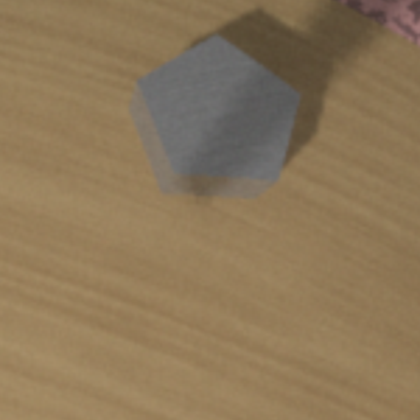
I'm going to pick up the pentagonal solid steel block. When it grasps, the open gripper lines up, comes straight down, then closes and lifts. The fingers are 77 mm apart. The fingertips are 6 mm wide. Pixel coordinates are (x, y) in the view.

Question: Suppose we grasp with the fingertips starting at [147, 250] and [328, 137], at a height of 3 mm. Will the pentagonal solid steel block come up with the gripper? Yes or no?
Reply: No
